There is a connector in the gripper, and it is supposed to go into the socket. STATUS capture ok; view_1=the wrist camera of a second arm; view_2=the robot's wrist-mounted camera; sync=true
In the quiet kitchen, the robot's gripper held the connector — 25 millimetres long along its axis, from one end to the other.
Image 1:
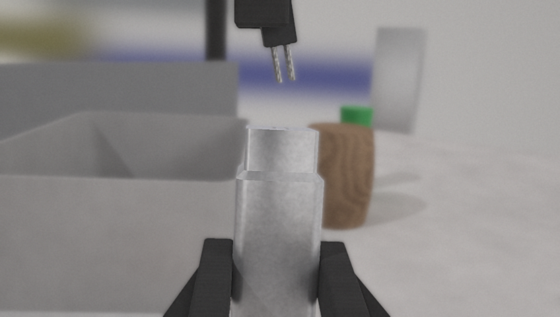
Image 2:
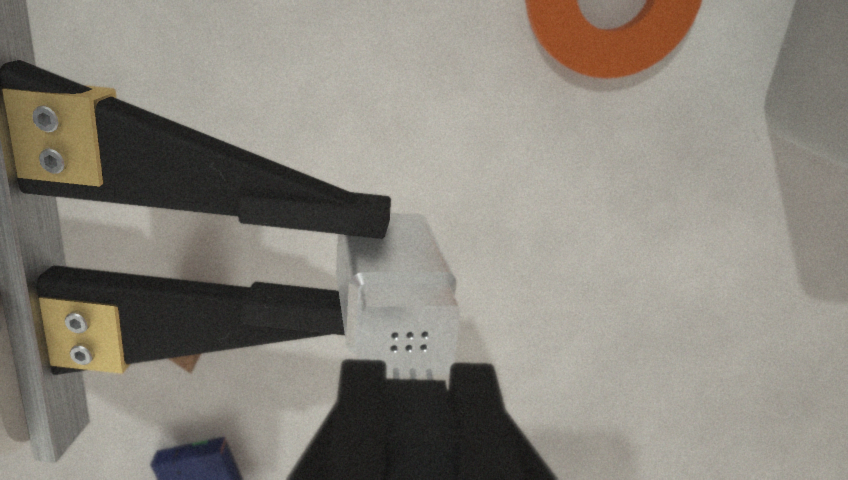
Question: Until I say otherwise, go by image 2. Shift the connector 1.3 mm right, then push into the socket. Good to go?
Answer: Not yet. Tilt the connector's rear end 4 degrees right and 15 degrees away from the camera, pivoting on its tip. Then make that move, and guide it straight in.
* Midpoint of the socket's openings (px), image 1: (280,127)
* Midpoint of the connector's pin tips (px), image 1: (285,80)
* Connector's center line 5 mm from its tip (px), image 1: (281,54)
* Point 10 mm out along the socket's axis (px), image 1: (282,77)
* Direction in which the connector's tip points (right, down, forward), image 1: [0.16, 0.95, 0.27]
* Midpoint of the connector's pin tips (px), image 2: (412,378)
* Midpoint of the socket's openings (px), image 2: (409,341)
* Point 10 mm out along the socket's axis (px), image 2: (420,378)
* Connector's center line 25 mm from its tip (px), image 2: (421,466)
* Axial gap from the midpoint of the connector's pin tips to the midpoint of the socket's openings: 9.4 mm
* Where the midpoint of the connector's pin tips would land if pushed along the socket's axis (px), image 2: (402,344)
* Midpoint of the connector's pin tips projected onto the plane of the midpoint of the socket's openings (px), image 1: (283,128)
